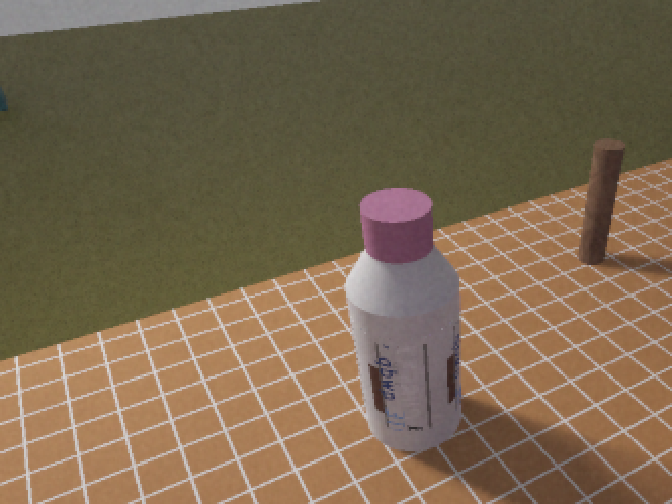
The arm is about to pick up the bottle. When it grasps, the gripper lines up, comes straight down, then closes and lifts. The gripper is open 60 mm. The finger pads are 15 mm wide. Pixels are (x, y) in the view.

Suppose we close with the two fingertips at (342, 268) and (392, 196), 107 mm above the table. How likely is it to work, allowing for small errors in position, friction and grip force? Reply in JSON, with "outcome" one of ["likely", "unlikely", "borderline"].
{"outcome": "borderline"}
